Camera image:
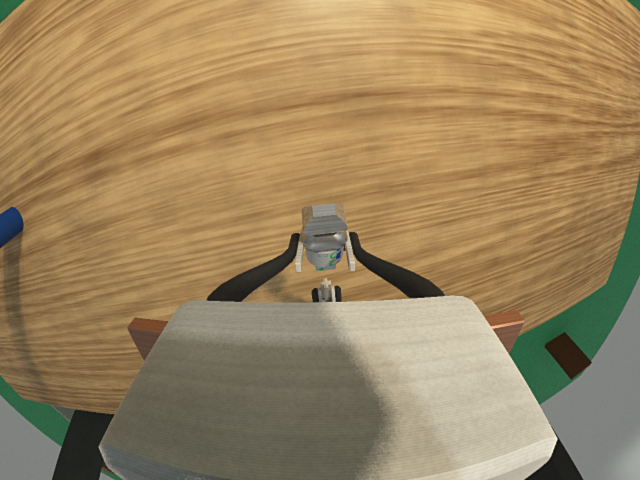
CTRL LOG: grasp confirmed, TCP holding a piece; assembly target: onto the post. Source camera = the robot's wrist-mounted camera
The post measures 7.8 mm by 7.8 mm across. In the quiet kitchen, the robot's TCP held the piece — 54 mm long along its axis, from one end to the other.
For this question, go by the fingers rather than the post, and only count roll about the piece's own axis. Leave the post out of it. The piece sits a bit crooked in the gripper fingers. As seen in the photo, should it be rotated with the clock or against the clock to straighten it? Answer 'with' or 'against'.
with
